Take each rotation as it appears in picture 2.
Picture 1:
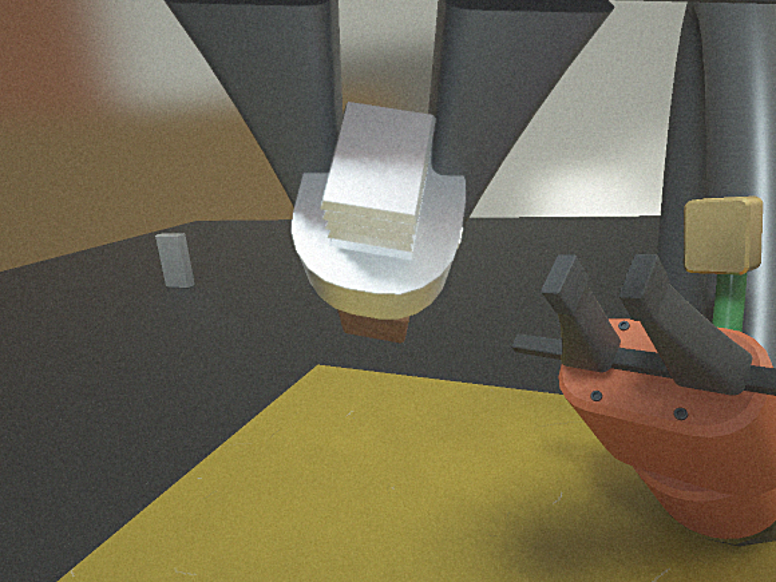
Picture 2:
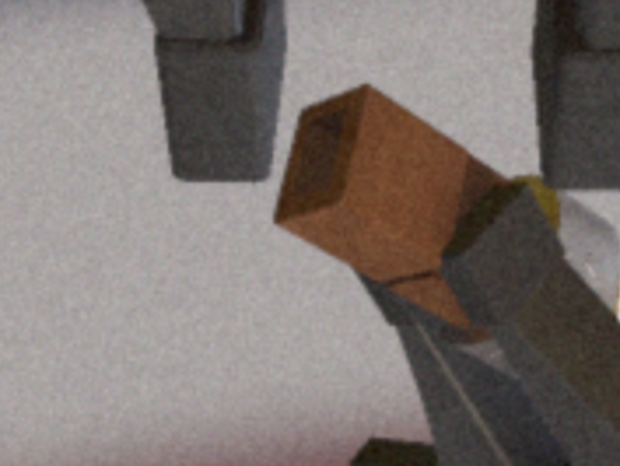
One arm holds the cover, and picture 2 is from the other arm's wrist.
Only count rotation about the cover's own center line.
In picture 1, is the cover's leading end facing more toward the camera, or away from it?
Away
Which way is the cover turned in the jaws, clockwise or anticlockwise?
Anticlockwise
